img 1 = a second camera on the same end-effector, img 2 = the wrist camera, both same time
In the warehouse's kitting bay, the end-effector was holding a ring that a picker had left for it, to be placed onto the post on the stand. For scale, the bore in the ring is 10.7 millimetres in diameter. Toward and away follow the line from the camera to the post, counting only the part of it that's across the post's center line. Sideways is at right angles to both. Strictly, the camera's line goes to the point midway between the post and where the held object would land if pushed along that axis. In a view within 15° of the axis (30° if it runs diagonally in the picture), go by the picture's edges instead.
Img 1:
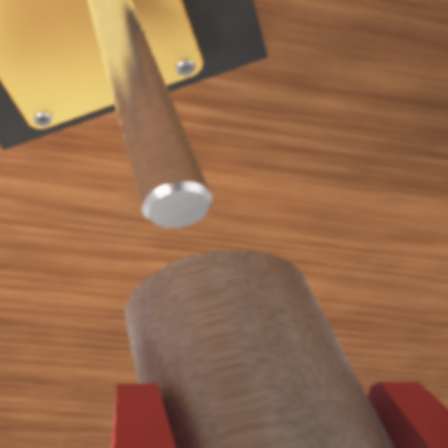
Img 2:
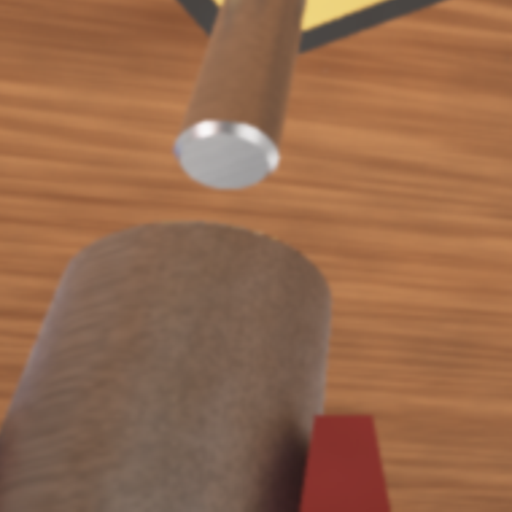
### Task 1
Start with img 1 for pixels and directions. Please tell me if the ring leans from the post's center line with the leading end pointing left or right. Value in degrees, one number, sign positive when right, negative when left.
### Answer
-1

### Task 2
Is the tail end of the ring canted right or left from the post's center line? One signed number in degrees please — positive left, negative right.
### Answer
-1

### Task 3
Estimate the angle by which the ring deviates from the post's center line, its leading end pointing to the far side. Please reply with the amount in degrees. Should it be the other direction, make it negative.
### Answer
0

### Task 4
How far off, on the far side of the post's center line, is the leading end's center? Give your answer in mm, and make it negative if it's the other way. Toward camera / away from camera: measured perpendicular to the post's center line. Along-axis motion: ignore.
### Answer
0.7

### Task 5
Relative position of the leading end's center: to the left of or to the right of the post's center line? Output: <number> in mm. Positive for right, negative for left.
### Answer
0.4
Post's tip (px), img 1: (178, 209)
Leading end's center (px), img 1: (213, 301)
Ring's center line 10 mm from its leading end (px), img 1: (249, 403)
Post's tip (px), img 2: (224, 162)
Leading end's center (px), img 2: (200, 296)
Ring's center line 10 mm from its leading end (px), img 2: (165, 446)
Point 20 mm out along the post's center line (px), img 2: (161, 408)
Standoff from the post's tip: 12.1 mm
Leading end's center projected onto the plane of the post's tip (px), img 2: (232, 165)
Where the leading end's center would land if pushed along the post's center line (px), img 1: (182, 211)
